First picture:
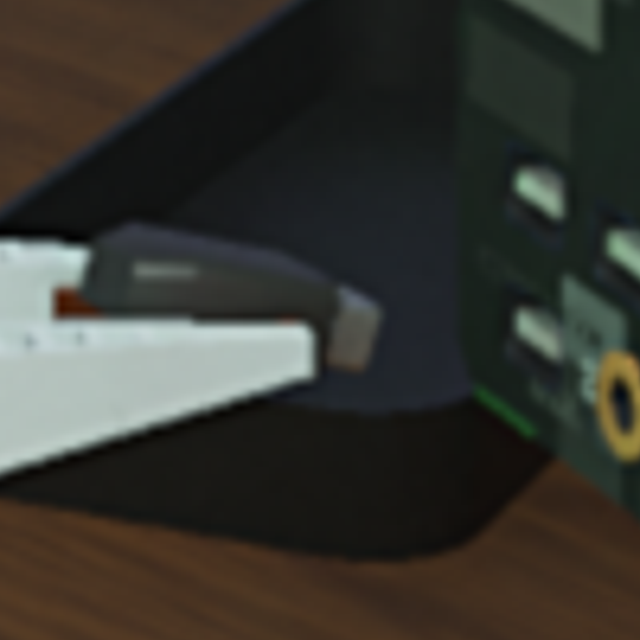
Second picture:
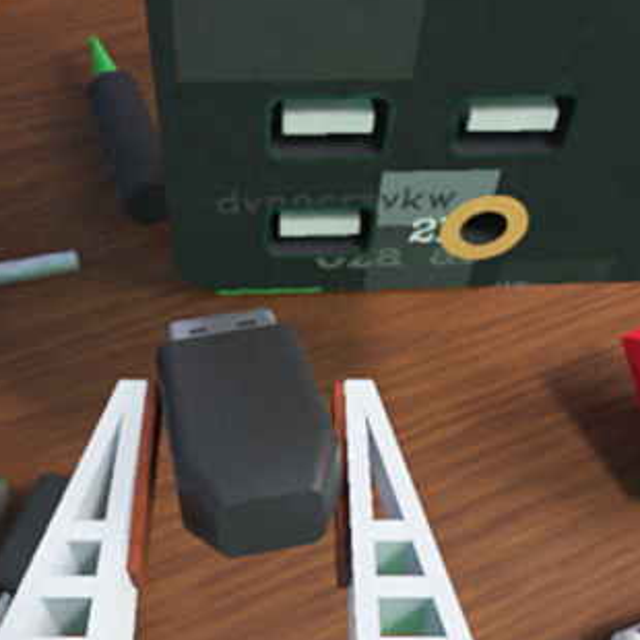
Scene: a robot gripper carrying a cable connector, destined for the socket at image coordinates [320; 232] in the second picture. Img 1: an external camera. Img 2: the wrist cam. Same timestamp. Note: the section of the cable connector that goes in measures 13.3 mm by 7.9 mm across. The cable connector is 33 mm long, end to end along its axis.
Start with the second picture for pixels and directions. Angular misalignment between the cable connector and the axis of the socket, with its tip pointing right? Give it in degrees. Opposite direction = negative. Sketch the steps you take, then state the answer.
Tip at [222, 341]
30 mm back along its center line: [266, 503]
If it were straight, that would be at [229, 566]
The difference has a component of 44.6 px right
At about 9.82 px/mm, that's 44.6 / 9.82 = 4.5 mm
Its back end leans asin(4.5 / 30) = 9° that way, so its tip points left
=> -9
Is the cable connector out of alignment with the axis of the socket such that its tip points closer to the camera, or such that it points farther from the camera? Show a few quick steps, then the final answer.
If it were straight, the cable connector would be seen about 52° from end-on
It's seen about 33° from end-on
Its back end leans 52 - 33 = 19° closer to the camera, so its tip points farther from the camera
=> Farther
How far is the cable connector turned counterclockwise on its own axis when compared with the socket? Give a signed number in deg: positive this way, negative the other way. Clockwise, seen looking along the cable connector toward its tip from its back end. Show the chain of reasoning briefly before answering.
Across its tip, its midline runs from [168, 350] to [274, 333]
Matched to the socket, that would run from [168, 348] to [274, 335]
So it's rolled about 2° counterclockwise
=> +2
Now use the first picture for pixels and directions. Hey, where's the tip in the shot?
[342, 324]
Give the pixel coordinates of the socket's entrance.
[532, 337]
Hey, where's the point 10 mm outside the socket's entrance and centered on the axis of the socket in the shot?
[451, 347]
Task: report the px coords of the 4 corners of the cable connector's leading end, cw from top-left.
[322, 276], [383, 309], [364, 374], [303, 340]
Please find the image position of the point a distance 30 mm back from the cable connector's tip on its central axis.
[127, 283]
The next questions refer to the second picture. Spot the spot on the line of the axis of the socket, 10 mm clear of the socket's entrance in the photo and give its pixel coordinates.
[326, 288]
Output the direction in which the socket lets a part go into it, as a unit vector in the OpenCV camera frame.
[-0.07, -0.84, 0.55]
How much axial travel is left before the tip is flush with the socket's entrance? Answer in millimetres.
17.2 mm
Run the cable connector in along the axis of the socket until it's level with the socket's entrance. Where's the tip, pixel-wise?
[218, 240]
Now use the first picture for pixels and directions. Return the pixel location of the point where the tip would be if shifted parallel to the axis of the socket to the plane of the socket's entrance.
[480, 307]
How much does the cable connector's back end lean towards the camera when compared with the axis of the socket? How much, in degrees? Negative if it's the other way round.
+15
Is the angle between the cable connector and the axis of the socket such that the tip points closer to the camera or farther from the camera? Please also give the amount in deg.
Farther, 15°
